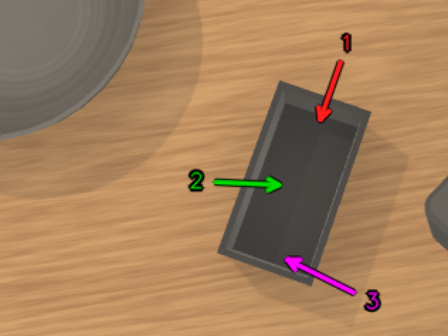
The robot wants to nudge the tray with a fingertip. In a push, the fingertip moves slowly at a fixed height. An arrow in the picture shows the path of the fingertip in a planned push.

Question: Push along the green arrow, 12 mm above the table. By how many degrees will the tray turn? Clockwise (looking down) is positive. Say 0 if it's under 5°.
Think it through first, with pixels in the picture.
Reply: The push goes from (215, 182) to (279, 184).
In the picture, it goes mostly right.
The center of mass is at (295, 185).
The push's line passes through the center of mass.
Pushing right, through the center of mass, slides it with almost no turn.
Answer: 0
